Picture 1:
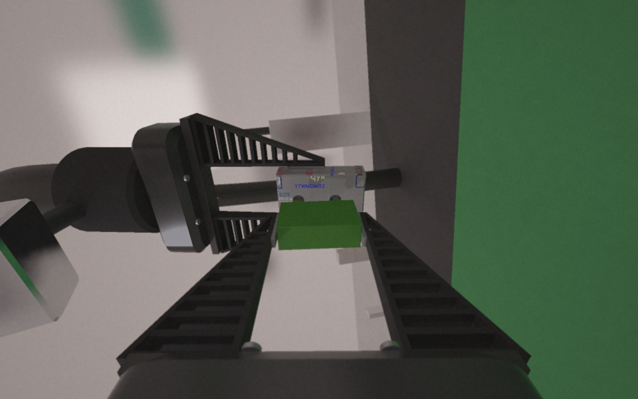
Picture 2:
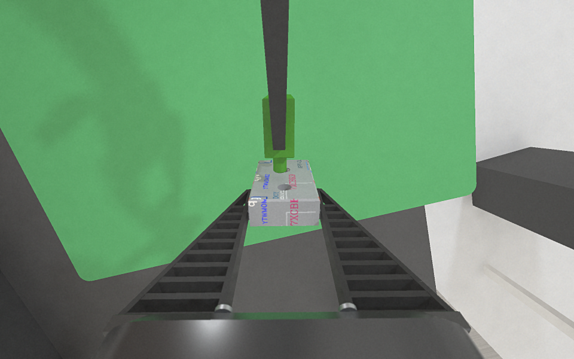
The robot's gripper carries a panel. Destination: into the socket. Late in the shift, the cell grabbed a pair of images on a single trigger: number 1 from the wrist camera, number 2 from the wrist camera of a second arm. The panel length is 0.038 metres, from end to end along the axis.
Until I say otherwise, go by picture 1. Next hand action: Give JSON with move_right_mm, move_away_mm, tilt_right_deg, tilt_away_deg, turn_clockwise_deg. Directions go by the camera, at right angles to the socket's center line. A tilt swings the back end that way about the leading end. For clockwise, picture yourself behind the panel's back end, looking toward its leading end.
{"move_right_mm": 0.1, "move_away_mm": 2.3, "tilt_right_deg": -3, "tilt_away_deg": 0, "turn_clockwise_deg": 0}
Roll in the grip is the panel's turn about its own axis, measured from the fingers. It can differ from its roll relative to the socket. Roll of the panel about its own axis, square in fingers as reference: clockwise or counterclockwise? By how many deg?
0°
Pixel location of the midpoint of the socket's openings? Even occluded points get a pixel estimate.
(316, 200)
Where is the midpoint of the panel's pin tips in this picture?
(316, 203)
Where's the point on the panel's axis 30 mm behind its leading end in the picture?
(318, 229)
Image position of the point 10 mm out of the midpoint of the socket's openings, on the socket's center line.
(316, 207)
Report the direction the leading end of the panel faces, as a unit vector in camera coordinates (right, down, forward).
[-0.03, -0.45, 0.89]
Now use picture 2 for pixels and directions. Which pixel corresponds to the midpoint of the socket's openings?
(284, 177)
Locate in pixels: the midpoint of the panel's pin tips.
(280, 163)
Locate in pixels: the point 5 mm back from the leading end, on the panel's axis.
(280, 155)
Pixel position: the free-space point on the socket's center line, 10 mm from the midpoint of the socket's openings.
(284, 162)
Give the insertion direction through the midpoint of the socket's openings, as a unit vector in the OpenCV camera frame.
[0.02, 0.91, 0.42]
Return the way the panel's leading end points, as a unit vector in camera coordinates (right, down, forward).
[0.01, 0.93, 0.37]
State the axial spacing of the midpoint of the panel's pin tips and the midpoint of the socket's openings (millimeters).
9.2 mm
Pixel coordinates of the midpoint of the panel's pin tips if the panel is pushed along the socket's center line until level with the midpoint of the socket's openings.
(280, 177)
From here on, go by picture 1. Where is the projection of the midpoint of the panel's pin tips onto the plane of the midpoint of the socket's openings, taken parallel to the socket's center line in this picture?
(316, 197)
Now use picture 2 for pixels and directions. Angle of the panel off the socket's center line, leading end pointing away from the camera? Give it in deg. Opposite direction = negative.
-3
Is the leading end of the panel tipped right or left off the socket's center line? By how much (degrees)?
0°
